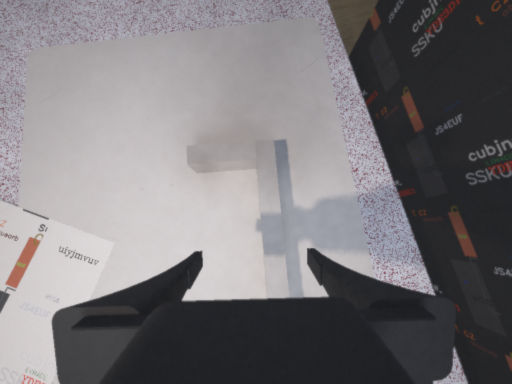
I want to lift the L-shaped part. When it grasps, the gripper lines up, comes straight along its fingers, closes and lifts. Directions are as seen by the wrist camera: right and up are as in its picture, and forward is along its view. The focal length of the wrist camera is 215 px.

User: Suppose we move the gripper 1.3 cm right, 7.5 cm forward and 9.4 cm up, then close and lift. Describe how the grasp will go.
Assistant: A finger hits the L-shaped part on the way in.

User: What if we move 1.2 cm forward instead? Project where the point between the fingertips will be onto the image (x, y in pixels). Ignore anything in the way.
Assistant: (254, 252)

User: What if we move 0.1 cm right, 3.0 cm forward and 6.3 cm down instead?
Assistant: (256, 323)

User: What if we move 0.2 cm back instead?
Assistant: (254, 257)

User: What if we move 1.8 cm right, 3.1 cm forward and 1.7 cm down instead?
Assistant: (277, 266)

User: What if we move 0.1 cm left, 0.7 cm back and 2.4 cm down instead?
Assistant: (253, 297)

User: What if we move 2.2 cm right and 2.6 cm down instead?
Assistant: (287, 296)

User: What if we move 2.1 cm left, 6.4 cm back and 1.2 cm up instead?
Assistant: (198, 276)
